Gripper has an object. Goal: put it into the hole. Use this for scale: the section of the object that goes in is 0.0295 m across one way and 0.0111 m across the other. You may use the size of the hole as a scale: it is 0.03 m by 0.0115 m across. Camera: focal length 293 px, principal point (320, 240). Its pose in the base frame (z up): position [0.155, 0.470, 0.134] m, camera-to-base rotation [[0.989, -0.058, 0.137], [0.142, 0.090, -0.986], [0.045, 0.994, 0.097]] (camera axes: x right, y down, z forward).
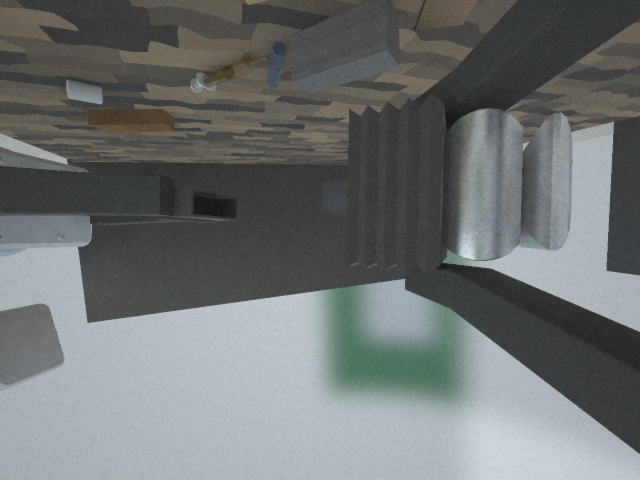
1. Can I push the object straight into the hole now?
Yes. It's lined up and straight, so slide it straight in.
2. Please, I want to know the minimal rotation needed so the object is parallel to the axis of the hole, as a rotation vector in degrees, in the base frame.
[0, 0, 0]
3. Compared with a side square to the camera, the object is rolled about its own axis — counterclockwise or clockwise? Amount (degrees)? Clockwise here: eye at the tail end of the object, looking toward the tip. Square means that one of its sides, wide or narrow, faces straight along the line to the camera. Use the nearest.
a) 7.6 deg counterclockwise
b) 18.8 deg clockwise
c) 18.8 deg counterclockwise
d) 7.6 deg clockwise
d
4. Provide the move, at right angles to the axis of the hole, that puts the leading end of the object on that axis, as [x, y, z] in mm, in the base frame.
[0.0, 0.0, 0.0]
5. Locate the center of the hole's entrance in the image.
(216, 205)
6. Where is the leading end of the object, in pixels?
(334, 201)
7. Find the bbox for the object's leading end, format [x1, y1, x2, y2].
[319, 183, 345, 215]
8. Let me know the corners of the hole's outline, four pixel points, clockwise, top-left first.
(193, 190), (236, 198), (236, 218), (193, 213)
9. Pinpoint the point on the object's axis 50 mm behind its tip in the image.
(463, 196)
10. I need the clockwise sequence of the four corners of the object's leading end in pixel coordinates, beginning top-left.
(320, 183), (345, 193), (345, 215), (319, 210)
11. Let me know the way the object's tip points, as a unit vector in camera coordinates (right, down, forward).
[-0.90, -0.02, 0.43]
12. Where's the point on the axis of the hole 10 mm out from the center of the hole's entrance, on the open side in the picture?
(231, 204)
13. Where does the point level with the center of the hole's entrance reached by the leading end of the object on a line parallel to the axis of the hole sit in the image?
(216, 205)
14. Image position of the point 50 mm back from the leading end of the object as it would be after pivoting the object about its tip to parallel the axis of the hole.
(463, 196)
